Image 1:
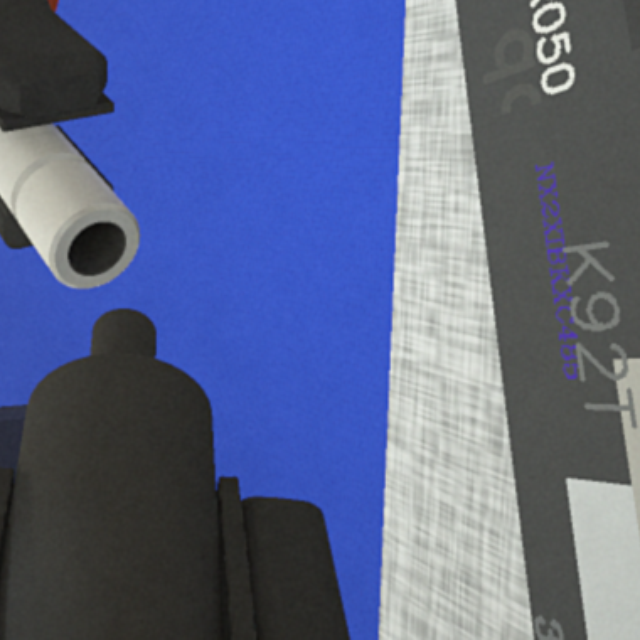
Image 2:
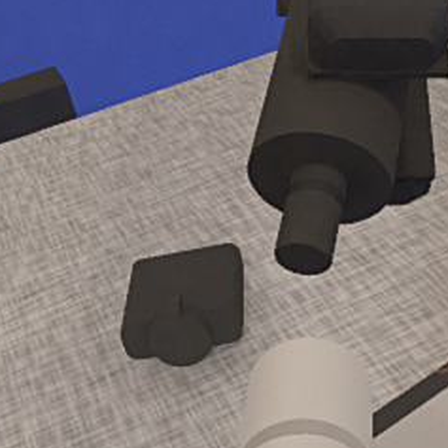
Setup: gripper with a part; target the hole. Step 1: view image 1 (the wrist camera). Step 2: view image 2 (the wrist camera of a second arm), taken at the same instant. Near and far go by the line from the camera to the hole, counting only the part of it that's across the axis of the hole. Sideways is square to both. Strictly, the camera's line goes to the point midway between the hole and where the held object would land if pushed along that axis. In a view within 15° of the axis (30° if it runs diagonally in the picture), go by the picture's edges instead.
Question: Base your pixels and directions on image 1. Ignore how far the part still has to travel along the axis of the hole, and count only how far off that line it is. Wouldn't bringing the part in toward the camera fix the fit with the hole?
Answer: No
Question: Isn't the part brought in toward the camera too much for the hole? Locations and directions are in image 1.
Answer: Yes
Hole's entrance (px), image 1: (97,249)
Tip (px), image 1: (124,330)
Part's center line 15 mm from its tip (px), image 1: (115,502)
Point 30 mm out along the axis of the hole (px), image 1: (281,487)
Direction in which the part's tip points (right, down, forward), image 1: [0.00, -0.57, 0.82]
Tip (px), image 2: (302,259)
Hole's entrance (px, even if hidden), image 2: (309,386)
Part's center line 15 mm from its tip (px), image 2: (331,124)
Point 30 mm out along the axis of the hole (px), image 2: (319,201)
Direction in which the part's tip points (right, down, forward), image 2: [-0.15, 0.79, -0.59]
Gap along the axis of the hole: 12.7 mm
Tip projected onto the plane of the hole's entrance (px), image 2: (295,348)
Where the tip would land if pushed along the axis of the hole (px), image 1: (63,246)
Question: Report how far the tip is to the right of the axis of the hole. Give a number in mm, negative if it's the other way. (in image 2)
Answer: -1.2
